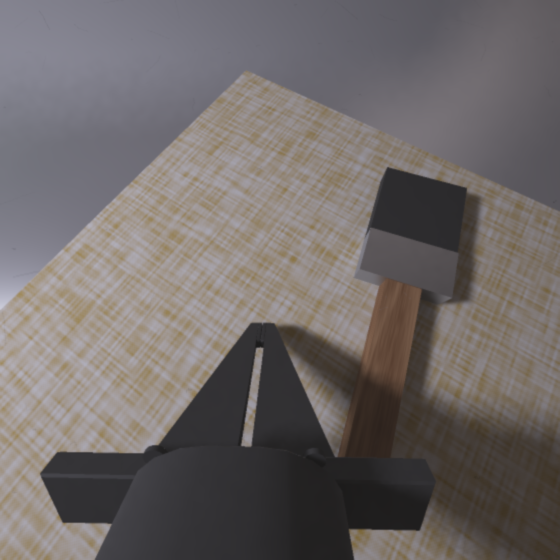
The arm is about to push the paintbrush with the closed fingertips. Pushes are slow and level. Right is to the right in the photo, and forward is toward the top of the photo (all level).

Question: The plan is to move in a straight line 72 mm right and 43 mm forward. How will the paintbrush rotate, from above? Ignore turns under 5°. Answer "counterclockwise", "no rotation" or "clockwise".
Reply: clockwise

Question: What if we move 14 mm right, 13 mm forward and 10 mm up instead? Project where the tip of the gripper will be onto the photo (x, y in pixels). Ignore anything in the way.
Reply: (290, 294)

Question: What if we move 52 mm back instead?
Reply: (260, 444)
